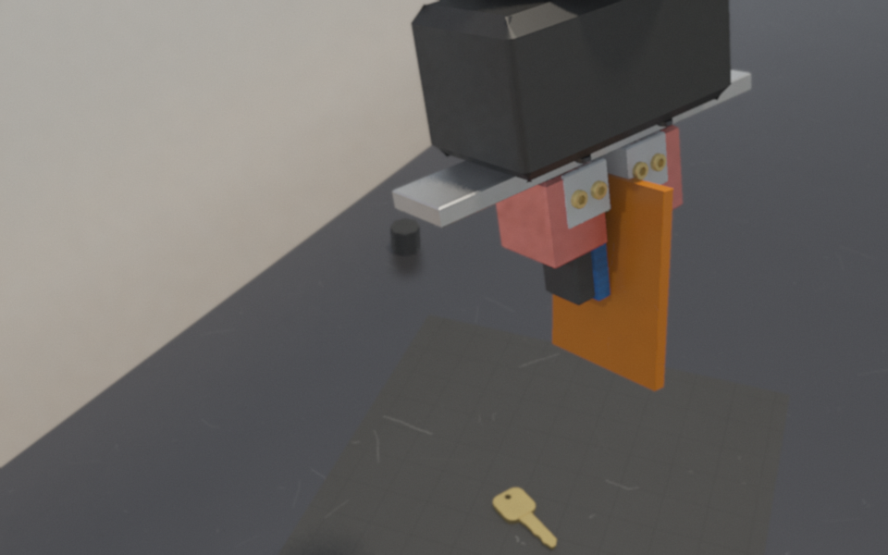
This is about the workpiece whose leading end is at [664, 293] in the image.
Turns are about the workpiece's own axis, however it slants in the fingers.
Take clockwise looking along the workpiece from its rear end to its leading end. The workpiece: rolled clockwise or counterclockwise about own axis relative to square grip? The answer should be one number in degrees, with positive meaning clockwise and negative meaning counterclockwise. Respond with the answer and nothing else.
-8
